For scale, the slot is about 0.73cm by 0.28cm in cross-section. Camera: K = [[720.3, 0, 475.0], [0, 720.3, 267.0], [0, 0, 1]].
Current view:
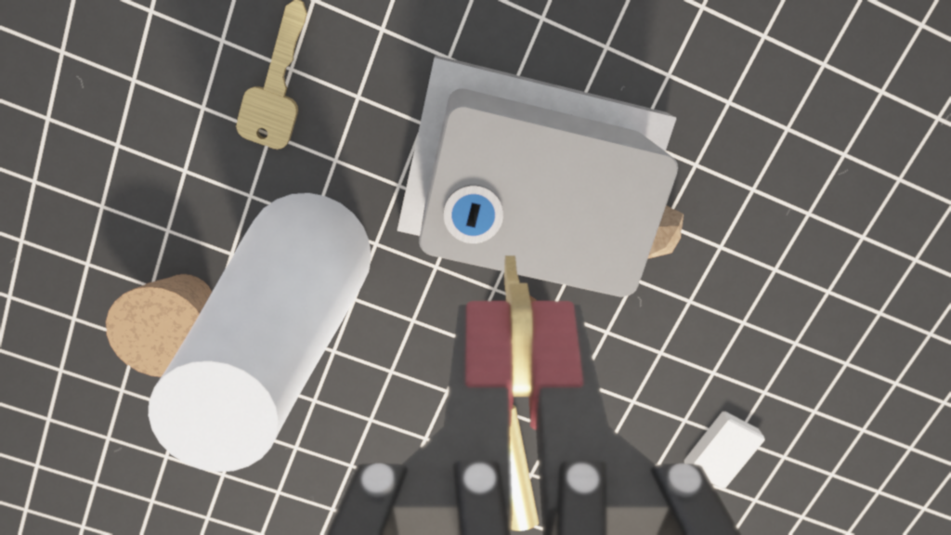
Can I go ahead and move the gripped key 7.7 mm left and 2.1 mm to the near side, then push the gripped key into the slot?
Not yet. Roll the gripped key 14° clockwise, as seen from its tail end. Then make that move, and slide it straight in.
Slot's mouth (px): [473, 215]
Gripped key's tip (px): [509, 263]
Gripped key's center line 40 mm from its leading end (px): [518, 336]
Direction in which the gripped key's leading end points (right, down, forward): [0.00, -0.35, 0.94]
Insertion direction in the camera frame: [-0.02, -0.35, 0.94]
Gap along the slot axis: 38.0 mm
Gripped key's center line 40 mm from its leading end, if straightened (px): [523, 336]
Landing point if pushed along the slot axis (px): [500, 218]
